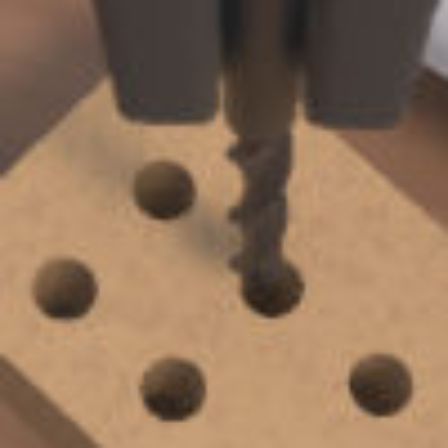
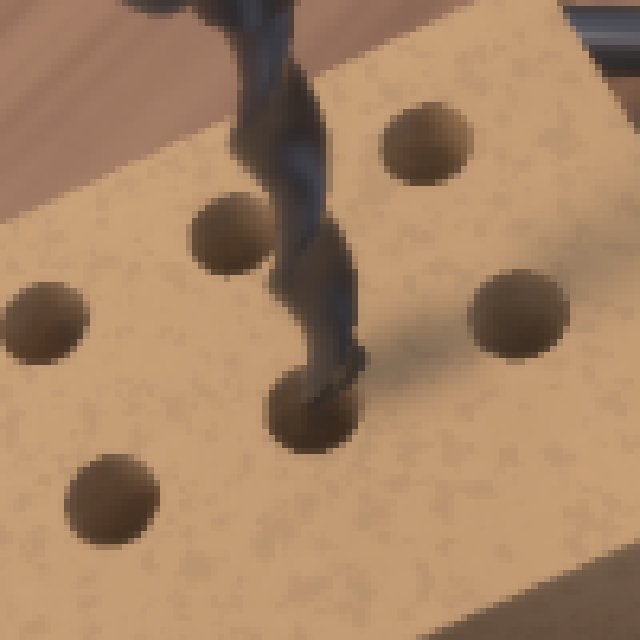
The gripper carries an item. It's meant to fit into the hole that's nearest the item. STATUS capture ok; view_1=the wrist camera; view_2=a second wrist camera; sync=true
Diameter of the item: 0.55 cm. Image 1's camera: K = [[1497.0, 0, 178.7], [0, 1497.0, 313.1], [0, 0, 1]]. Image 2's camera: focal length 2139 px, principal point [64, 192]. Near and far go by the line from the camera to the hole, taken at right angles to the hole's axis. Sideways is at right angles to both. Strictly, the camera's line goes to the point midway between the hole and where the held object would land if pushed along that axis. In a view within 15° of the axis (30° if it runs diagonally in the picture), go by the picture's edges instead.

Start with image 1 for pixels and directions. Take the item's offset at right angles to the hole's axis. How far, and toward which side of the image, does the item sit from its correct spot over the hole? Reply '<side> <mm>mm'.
left 2mm
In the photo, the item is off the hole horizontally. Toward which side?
The left side
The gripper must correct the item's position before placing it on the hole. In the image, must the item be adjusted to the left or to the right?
To the right
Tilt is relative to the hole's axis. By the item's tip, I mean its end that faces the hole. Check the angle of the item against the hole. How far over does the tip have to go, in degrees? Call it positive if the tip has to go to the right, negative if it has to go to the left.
-7°
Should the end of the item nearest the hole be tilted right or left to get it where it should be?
left
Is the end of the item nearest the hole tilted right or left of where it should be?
right
